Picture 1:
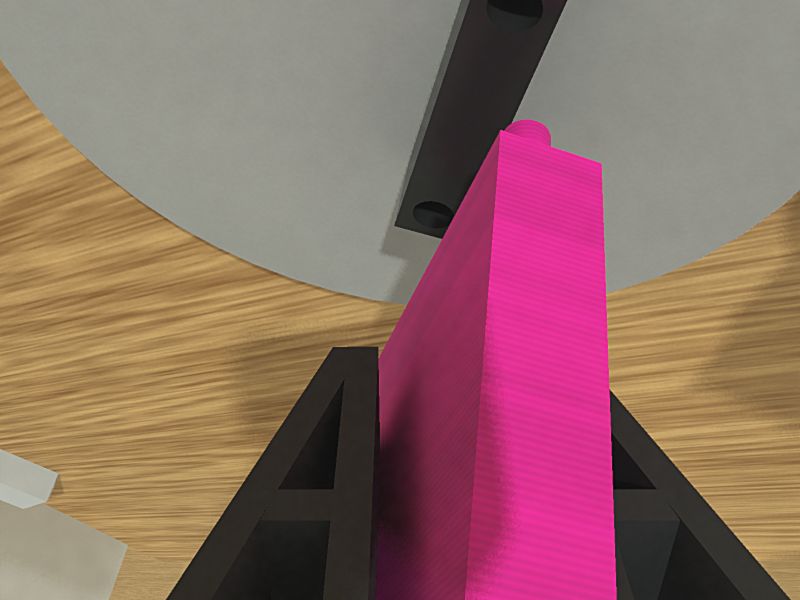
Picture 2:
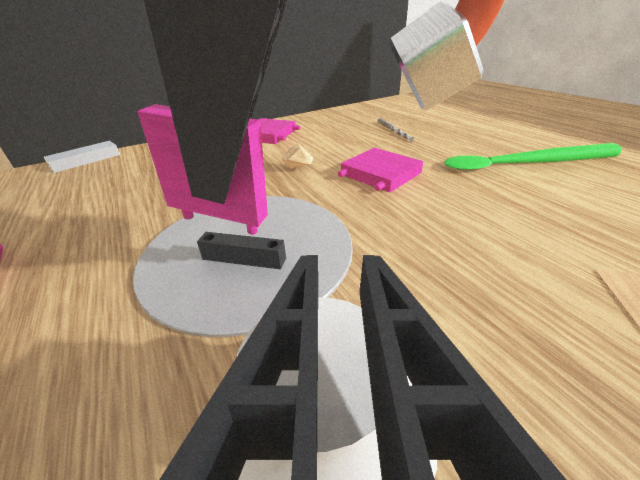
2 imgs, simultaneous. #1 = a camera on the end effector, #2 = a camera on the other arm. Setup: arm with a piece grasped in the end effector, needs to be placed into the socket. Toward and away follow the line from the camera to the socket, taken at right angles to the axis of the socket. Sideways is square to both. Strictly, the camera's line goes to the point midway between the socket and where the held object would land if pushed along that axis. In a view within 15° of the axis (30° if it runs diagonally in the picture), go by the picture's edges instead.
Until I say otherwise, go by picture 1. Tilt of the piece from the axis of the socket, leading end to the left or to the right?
Left
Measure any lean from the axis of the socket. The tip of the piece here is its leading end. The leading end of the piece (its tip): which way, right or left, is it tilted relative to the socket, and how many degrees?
Left, 3°
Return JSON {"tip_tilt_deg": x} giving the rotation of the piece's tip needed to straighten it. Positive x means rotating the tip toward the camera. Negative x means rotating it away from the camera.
{"tip_tilt_deg": 5}
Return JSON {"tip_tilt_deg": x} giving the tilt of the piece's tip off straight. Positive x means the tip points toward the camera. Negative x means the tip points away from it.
{"tip_tilt_deg": -5}
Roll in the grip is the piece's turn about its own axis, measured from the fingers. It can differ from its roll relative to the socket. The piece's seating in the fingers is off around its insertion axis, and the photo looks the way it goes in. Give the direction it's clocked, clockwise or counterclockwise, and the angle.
clockwise, 17°
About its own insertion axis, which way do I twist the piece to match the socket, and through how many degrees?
Counterclockwise, through 5 degrees.
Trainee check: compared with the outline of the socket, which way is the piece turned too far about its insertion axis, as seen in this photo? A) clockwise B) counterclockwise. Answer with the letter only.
A
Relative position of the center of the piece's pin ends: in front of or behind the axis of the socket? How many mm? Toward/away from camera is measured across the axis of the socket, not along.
7.9 mm behind
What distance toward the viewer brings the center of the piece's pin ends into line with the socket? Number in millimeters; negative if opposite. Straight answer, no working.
7.9
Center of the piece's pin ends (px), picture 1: (466, 240)
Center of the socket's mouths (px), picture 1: (468, 127)
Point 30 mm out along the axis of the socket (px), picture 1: (433, 318)
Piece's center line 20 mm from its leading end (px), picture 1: (453, 368)
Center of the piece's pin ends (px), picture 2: (220, 224)
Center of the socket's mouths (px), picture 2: (240, 240)
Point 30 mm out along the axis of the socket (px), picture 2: (228, 193)
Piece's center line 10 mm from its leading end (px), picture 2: (216, 209)
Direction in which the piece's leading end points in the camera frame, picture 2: [-0.04, 0.78, 0.63]
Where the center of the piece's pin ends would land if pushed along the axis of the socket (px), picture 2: (225, 243)
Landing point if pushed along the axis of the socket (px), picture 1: (477, 170)
